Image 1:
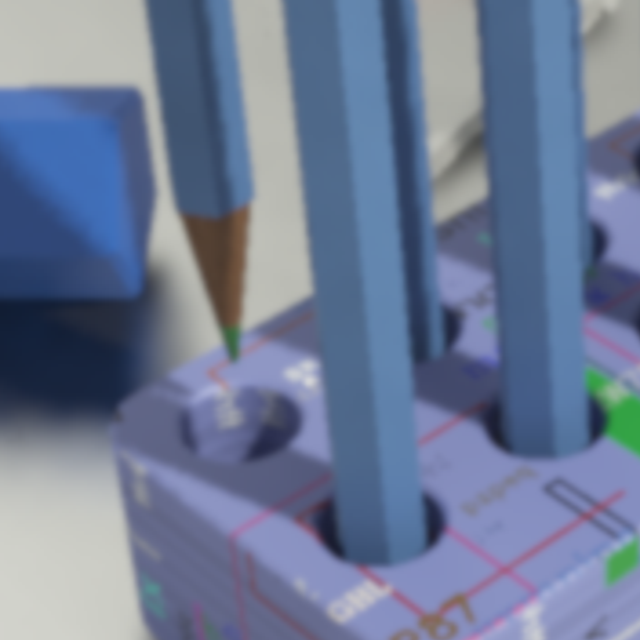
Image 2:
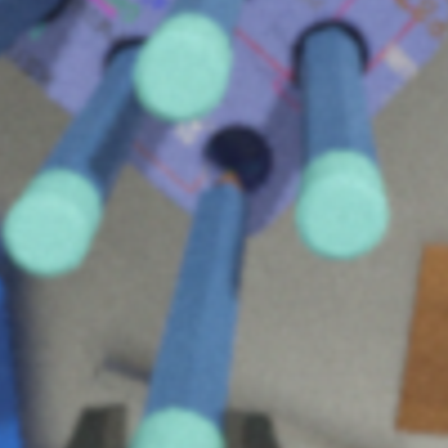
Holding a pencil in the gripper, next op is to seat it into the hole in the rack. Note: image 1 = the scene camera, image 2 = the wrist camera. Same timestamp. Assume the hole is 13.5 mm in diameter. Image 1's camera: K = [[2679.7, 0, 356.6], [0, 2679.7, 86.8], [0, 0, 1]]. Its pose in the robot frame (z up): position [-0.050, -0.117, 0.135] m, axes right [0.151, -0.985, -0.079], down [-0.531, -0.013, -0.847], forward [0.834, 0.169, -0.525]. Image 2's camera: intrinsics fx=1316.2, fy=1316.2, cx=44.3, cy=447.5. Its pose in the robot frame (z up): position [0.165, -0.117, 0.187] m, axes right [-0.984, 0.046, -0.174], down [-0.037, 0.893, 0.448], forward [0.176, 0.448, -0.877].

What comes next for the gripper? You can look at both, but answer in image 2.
It's lined up and straight, so push it straight in.
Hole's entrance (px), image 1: (241, 420)
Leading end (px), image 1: (234, 360)
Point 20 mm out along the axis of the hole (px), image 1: (222, 273)
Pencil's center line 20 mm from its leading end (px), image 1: (214, 209)
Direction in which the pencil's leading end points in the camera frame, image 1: [0.08, 0.85, 0.53]
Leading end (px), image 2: (229, 174)
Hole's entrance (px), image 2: (236, 162)
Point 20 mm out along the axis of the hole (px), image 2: (230, 193)
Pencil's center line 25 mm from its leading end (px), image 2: (221, 216)
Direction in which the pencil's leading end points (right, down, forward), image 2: [0.17, -0.45, 0.88]
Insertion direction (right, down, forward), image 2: [0.17, -0.45, 0.88]
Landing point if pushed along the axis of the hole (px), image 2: (231, 162)
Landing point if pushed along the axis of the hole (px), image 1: (241, 415)
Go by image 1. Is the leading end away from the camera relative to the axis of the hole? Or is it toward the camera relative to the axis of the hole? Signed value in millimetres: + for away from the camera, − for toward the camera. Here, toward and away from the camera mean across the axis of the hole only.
1
